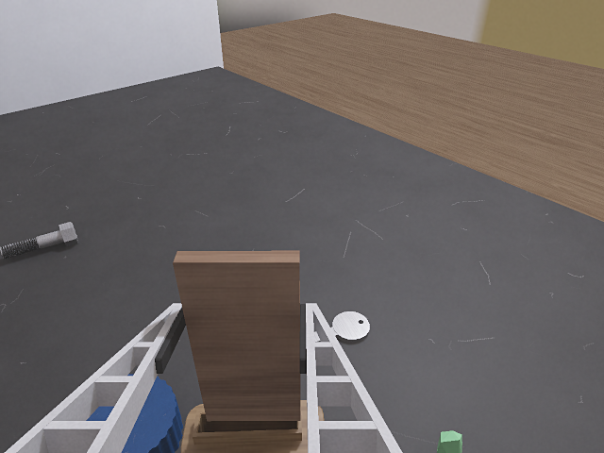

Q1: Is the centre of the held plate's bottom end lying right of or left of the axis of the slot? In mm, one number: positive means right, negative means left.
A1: 3.2
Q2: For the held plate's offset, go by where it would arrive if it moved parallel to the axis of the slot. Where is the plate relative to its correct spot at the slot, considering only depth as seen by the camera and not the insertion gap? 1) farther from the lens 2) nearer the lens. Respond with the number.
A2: 1
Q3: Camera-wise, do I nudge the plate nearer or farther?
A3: nearer
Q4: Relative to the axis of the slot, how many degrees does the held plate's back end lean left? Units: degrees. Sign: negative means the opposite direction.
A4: 0
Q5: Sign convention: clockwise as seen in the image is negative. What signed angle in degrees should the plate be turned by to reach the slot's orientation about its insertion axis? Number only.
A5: 2
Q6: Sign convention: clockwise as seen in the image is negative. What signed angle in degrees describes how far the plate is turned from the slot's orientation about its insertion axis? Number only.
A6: -2
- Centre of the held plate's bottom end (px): (254, 414)
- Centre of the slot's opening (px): (248, 421)
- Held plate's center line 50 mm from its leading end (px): (246, 340)
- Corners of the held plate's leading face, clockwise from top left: (209, 408), (300, 407), (300, 421), (207, 421)
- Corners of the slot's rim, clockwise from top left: (200, 414), (296, 410), (297, 428), (197, 432)
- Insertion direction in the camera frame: [0.00, 0.81, 0.58]
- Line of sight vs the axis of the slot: 31°
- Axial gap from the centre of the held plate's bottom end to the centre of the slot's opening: 2.5 mm
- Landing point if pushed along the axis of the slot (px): (254, 417)
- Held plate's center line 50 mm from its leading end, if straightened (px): (246, 342)
